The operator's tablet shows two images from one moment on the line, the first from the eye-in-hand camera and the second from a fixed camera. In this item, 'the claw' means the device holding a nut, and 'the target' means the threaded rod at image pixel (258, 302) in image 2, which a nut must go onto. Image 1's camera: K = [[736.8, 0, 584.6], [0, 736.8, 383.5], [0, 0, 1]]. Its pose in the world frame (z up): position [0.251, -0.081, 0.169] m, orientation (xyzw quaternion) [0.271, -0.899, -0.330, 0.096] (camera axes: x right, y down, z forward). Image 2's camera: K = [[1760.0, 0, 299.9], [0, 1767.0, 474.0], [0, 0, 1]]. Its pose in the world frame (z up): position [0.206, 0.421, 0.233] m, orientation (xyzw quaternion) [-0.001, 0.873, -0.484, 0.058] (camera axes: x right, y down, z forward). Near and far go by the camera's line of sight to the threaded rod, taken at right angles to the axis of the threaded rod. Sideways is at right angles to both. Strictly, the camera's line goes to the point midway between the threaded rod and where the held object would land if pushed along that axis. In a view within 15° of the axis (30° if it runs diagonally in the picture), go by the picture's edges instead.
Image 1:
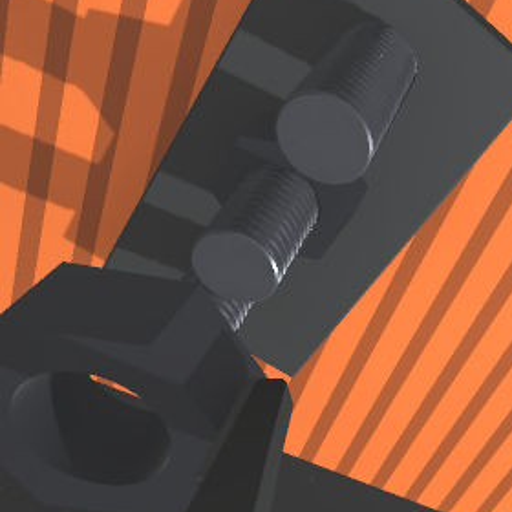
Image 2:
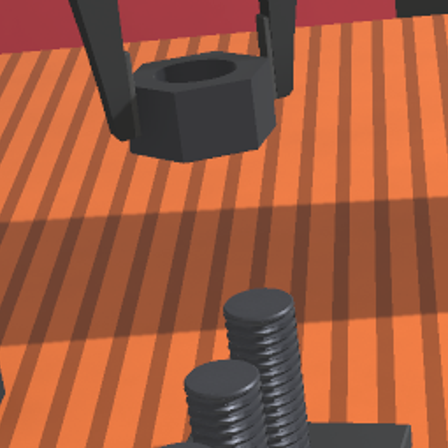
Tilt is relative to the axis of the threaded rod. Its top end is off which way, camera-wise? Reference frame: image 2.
Away from the camera.

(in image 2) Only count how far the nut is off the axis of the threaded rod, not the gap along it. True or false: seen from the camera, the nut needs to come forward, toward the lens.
False

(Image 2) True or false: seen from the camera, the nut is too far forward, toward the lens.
True
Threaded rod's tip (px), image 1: (323, 140)
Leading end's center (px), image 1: (147, 361)
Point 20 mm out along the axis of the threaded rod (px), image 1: (292, 184)
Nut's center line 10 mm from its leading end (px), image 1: (117, 400)
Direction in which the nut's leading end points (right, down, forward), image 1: [-0.03, -0.59, 0.81]
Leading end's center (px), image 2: (204, 140)
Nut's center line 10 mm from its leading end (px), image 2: (199, 99)
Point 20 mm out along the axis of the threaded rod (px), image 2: (249, 234)
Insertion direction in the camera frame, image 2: [0.10, 0.85, 0.52]
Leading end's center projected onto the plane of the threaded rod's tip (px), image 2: (231, 338)
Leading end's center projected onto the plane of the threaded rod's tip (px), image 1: (265, 202)
